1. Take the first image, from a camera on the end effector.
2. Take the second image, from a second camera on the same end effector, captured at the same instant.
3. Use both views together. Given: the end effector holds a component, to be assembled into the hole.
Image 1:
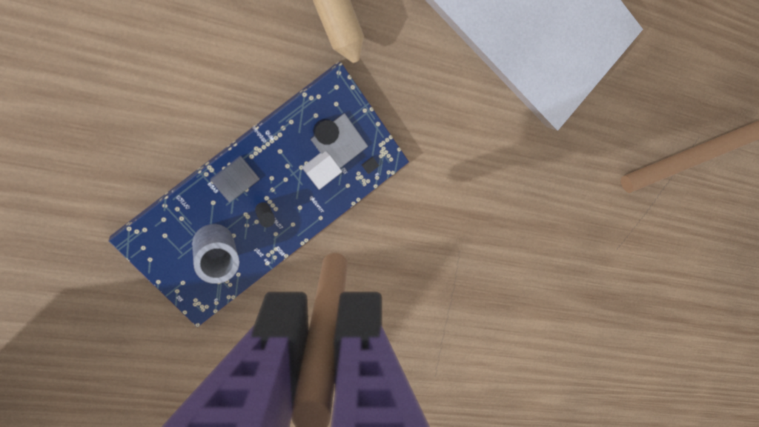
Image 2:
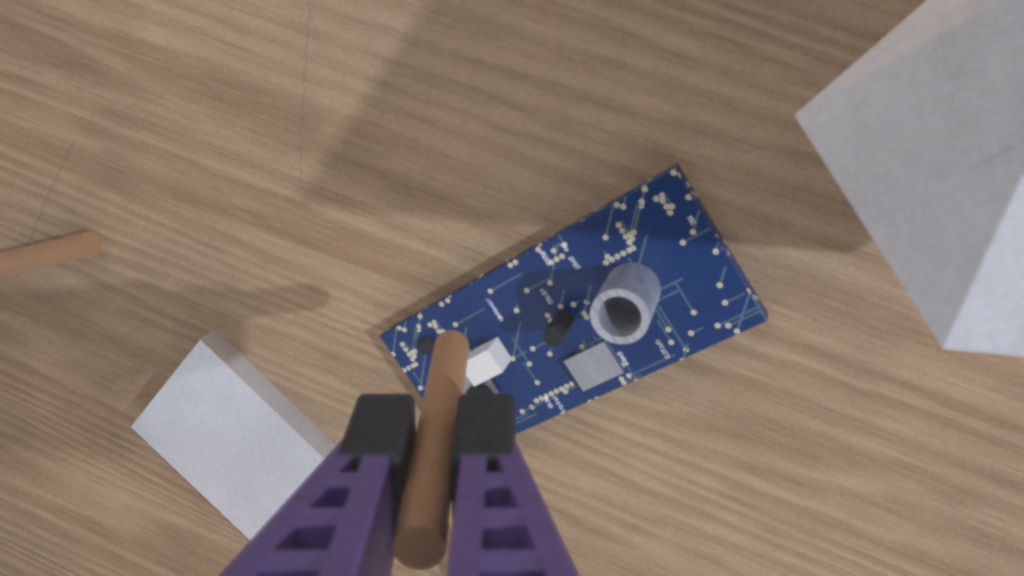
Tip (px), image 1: x=335, y=264
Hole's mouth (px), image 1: x=216, y=263
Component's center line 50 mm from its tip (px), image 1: x=313, y=403
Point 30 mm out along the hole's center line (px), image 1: x=226, y=321
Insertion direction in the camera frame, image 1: [-0.30, -0.31, 0.90]
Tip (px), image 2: x=451, y=346
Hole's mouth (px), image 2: x=619, y=316
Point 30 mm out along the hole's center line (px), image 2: x=580, y=399
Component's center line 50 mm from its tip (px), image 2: x=421, y=530
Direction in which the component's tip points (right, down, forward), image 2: [0.00, -0.35, 0.94]
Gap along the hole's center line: 14.7 mm
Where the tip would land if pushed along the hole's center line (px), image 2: x=480, y=312
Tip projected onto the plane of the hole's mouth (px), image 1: x=321, y=241
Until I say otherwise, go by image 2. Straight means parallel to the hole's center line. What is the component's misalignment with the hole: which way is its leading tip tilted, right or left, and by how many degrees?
Left, 17 degrees
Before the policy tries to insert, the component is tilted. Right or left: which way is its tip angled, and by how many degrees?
Left, 17 degrees
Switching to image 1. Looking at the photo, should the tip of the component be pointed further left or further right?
It should be pointed further left.
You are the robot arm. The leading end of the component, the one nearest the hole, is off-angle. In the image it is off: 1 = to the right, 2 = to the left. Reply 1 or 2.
1
